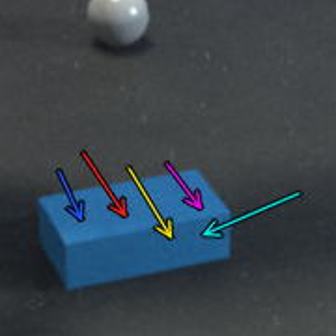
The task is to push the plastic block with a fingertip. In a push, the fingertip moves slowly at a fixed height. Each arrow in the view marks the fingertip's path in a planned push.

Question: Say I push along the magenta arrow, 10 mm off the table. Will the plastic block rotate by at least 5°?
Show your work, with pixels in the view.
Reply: The push goes from (166, 163) to (200, 207).
In the view, it goes mostly down.
The center of mass is at (134, 227).
The push's line passes right of the center of mass.
Pushing down, right of the center of mass, turns it clockwise.
Answer: Yes
